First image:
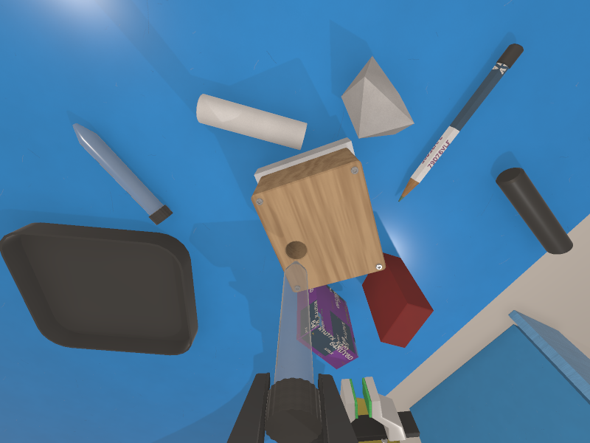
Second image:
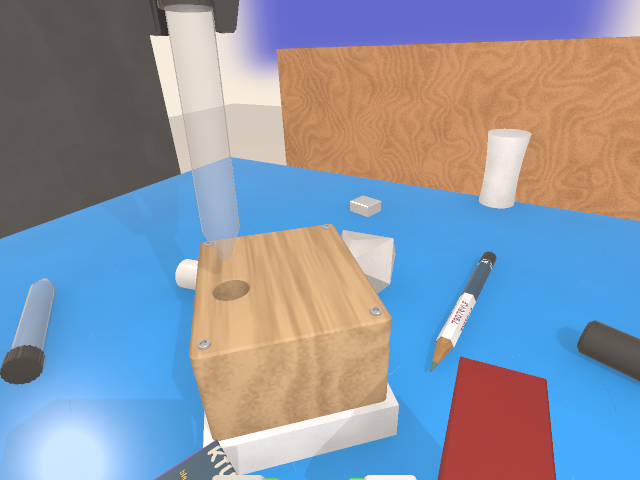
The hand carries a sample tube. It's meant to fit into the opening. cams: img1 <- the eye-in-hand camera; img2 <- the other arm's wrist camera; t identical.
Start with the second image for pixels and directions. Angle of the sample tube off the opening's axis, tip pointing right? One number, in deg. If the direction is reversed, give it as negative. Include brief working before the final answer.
Tip at (225, 258)
50 mm back along its center line: (208, 141)
If it were straight, that would be at (203, 144)
The difference has a component of 4.9 px right
At about 2.73 px/mm, that's 4.9 / 2.73 = 1.8 mm
Its tail end leans asin(1.8 / 50) = 2° that way, so its tip points left
=> -2

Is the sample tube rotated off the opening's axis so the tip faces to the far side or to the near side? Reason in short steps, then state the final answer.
If it were straight, the sample tube would be seen about 61° from end-on
It's seen about 64° from end-on
Its tail end leans 64 - 61 = 3° to the far side, so its tip points to the near side
=> Near side
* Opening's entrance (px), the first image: (296, 250)
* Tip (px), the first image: (295, 263)
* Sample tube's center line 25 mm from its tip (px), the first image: (295, 284)
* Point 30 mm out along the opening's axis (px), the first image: (295, 275)
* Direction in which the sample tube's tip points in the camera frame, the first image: [0.01, -0.37, 0.93]
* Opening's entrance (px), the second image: (231, 288)
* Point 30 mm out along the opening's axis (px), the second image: (220, 230)
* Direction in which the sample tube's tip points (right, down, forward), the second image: [0.03, 0.91, 0.41]
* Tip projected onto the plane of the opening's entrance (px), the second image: (231, 288)
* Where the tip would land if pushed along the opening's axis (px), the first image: (296, 250)

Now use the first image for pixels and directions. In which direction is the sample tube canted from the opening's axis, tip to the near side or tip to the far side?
Far side

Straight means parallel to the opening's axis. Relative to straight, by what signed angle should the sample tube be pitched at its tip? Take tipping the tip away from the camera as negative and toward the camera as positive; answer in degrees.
+4°
